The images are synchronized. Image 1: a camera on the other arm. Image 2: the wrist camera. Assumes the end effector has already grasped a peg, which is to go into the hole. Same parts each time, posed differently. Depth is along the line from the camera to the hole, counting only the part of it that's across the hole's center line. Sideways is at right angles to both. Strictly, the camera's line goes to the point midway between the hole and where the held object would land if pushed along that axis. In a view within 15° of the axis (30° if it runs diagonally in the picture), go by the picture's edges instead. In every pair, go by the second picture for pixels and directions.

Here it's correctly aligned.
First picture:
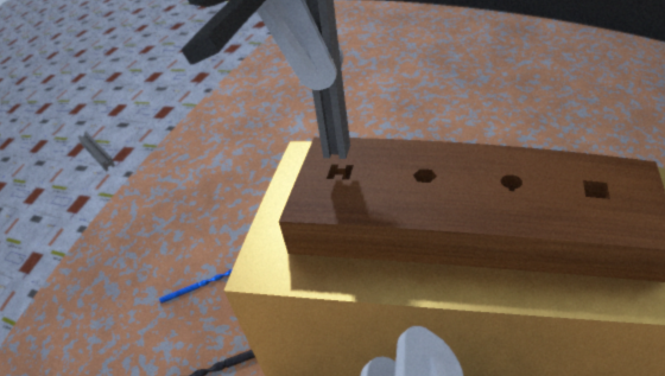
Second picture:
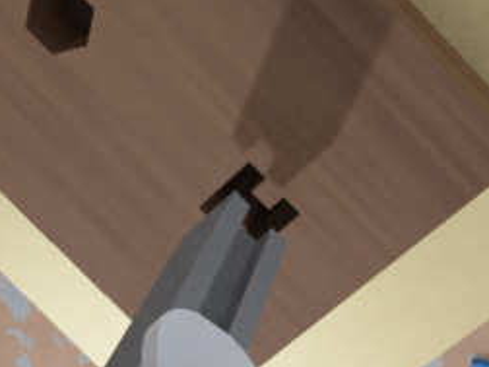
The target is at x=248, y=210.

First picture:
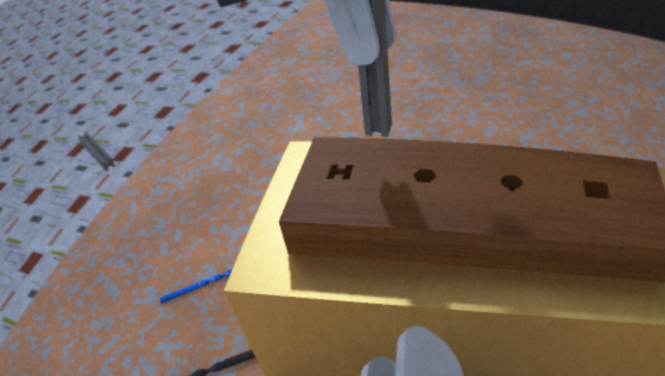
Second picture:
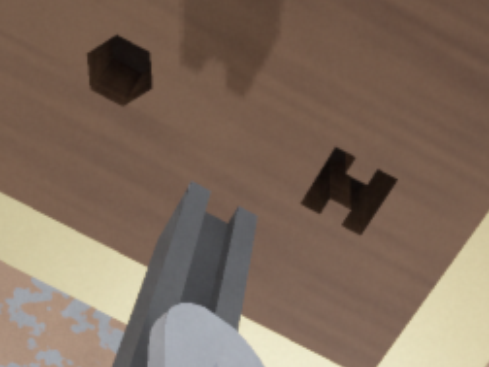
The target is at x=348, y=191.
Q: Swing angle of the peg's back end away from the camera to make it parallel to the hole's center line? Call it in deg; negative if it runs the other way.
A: 0
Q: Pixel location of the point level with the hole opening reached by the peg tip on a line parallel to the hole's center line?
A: x=220, y=177
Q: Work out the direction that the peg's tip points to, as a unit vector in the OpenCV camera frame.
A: [0.13, -0.42, 0.90]

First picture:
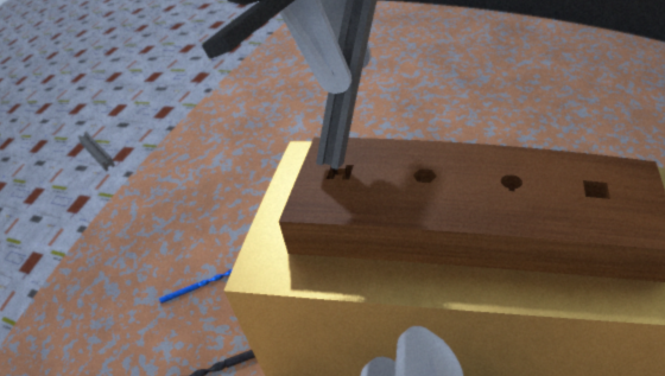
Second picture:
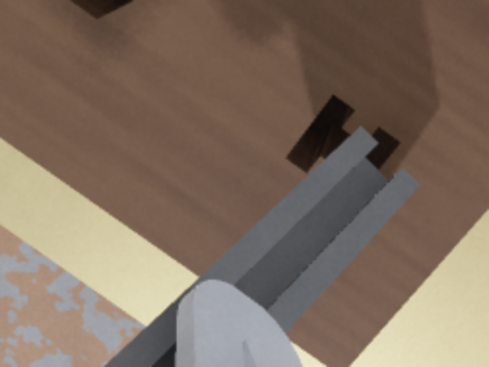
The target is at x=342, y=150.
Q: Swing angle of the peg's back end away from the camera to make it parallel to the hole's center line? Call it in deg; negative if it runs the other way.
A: -17
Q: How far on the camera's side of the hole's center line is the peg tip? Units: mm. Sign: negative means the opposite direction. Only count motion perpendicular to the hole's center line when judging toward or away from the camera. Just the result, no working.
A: -1.2
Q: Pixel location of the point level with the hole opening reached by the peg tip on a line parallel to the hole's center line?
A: x=369, y=165
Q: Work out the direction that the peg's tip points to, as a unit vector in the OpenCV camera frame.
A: [0.57, -0.50, 0.66]

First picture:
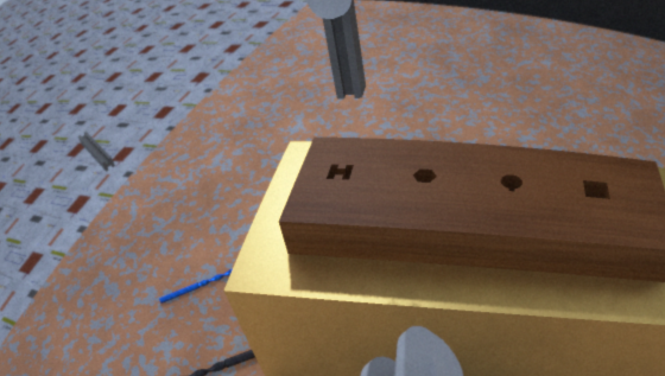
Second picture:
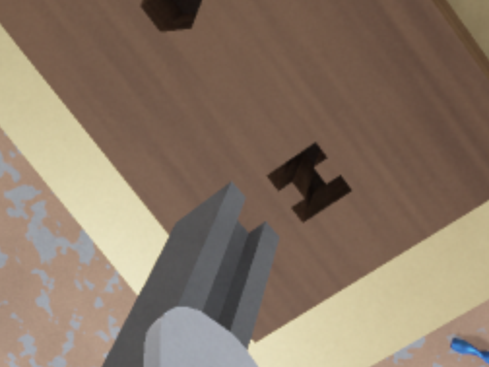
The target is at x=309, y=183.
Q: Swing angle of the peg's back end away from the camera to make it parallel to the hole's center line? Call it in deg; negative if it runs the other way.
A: -1
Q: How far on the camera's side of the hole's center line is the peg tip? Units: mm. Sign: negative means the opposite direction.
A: 4.2
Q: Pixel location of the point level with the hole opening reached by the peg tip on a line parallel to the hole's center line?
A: x=273, y=141
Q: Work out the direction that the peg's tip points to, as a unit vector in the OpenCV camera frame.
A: [0.20, -0.41, 0.89]

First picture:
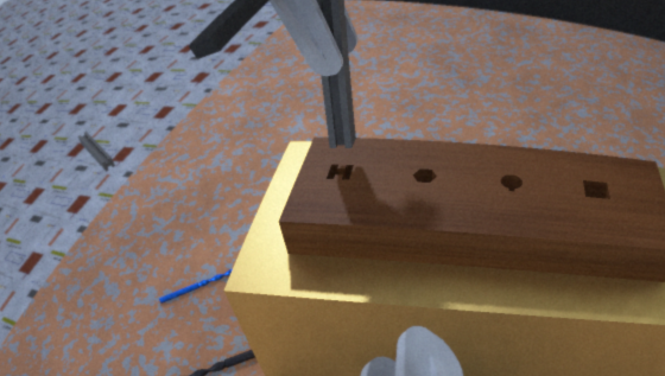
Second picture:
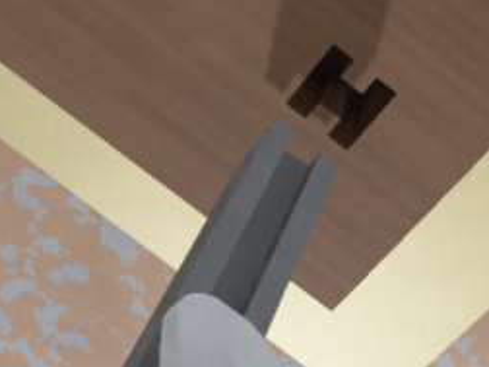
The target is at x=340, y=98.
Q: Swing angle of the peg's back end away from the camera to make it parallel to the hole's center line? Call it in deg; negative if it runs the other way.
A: -10
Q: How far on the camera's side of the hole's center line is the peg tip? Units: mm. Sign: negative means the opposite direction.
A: -7.6
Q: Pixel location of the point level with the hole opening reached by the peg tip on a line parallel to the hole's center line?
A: x=299, y=138
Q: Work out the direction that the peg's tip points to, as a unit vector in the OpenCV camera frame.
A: [0.33, -0.57, 0.75]

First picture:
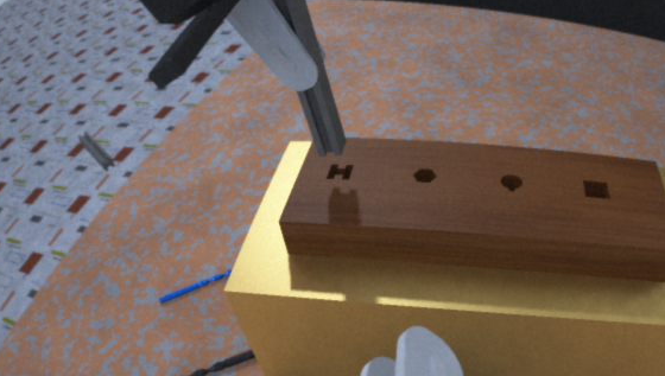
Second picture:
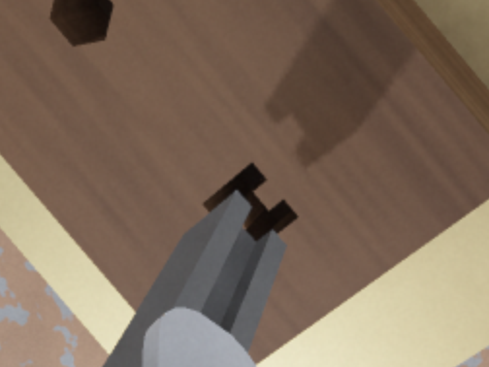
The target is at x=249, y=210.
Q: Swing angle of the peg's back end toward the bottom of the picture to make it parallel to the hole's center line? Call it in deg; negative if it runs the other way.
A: -2
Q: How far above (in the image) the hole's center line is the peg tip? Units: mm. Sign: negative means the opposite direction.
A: 0.6
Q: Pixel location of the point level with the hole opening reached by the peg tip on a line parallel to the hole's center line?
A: x=264, y=207
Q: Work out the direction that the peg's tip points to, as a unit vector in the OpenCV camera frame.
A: [0.23, -0.37, 0.90]
